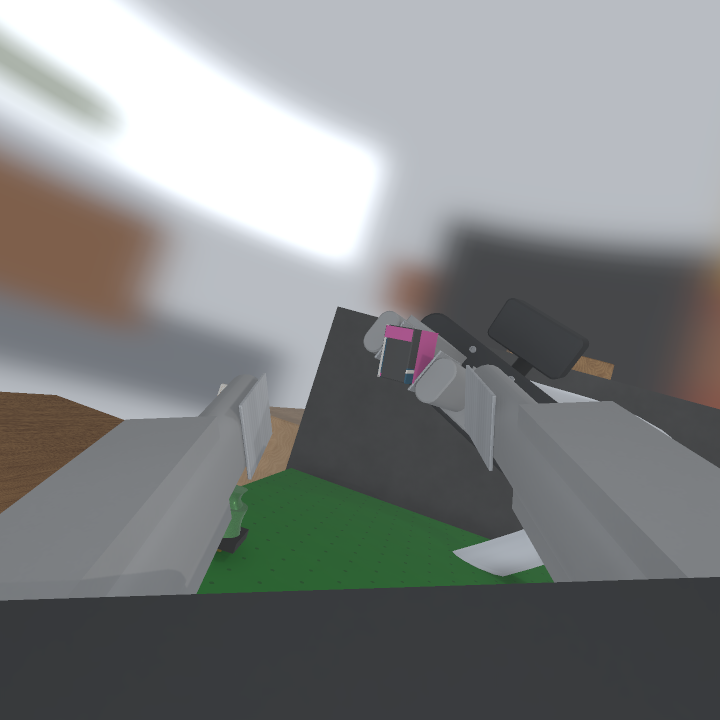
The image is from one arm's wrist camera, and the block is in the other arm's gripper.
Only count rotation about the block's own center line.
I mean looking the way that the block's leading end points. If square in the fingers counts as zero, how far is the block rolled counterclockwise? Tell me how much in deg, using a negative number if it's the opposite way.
-27
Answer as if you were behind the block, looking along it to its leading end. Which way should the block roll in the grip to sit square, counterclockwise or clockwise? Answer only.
counterclockwise
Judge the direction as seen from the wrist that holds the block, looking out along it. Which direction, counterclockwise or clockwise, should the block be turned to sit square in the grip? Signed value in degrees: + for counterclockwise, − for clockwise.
27
